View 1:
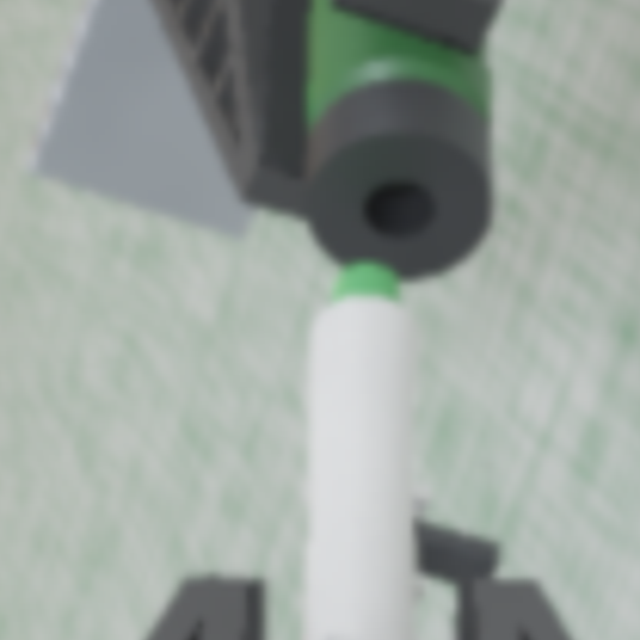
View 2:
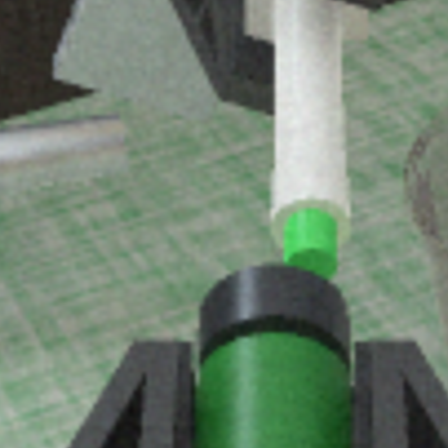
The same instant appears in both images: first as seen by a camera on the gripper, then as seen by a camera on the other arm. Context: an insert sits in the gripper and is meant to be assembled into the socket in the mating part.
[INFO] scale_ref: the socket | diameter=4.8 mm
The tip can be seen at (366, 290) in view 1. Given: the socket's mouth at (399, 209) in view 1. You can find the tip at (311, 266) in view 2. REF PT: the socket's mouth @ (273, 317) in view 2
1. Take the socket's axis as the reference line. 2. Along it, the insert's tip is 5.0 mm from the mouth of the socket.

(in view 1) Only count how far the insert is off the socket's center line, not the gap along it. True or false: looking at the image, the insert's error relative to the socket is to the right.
False
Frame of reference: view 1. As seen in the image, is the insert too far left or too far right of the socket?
Too far left
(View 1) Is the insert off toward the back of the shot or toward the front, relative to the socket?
Toward the back
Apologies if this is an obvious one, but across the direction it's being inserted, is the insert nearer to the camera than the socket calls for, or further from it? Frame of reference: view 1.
further
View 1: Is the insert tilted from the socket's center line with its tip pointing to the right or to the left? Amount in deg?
0°
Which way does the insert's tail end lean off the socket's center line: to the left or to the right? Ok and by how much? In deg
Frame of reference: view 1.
0°
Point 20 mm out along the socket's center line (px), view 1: (398, 422)
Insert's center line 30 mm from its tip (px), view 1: (360, 637)
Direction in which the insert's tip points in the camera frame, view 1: [0.05, -0.77, 0.64]
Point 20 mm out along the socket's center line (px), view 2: (274, 157)
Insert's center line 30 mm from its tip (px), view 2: (308, 44)
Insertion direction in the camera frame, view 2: [-0.05, 0.76, -0.64]
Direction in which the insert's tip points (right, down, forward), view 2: [-0.05, 0.76, -0.64]
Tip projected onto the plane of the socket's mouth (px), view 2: (312, 309)
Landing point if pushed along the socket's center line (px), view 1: (367, 240)
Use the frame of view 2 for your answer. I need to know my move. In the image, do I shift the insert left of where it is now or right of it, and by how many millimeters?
Left of it, 3.2 mm
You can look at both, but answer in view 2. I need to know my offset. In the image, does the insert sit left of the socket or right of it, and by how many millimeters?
Right of it, 3.2 mm
